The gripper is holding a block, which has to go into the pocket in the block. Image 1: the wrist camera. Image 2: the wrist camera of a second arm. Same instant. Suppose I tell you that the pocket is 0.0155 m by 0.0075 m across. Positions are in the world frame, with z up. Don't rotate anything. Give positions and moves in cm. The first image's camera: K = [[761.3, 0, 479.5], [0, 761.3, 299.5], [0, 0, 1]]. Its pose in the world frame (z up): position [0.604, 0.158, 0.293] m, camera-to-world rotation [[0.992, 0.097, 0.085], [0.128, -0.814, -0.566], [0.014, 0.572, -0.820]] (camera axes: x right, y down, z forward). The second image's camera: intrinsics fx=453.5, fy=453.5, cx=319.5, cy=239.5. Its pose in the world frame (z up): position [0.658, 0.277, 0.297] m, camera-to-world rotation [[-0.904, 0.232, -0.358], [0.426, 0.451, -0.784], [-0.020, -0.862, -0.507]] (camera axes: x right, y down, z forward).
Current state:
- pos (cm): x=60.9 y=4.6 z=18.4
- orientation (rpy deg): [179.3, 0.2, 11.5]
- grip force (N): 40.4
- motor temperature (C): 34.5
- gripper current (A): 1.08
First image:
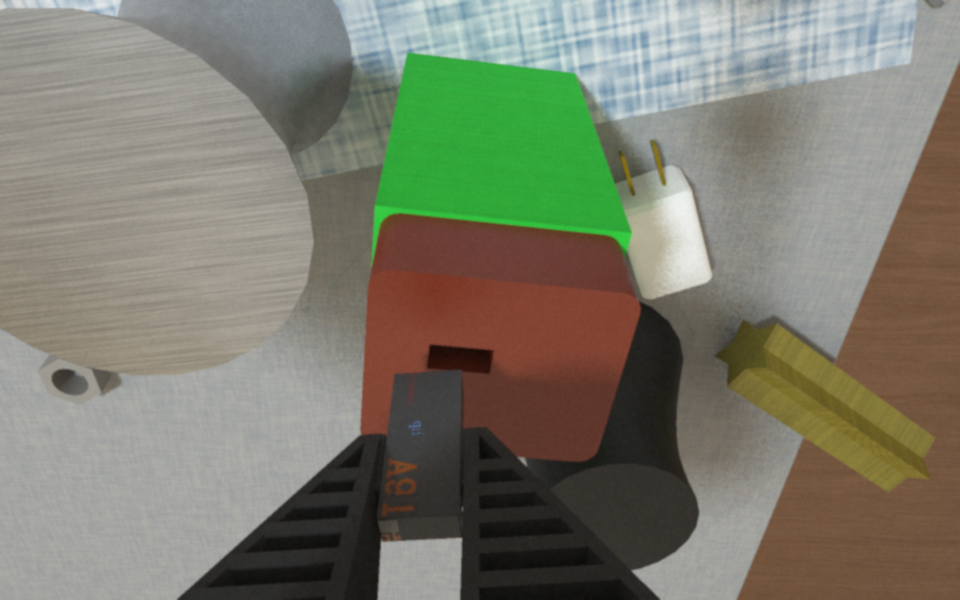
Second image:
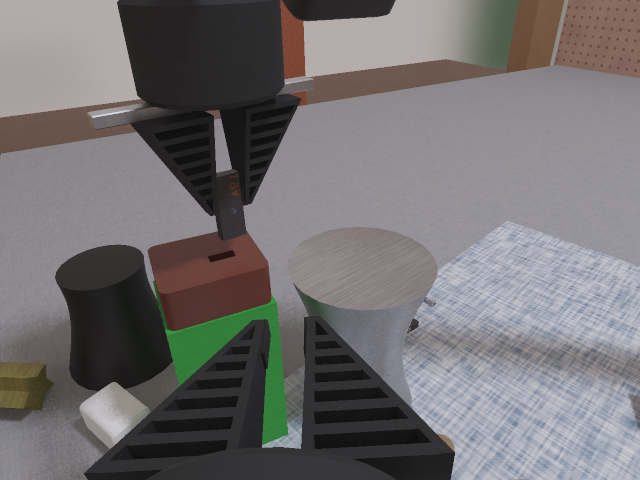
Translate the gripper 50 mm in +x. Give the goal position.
x=65.9 y=4.6 z=18.4
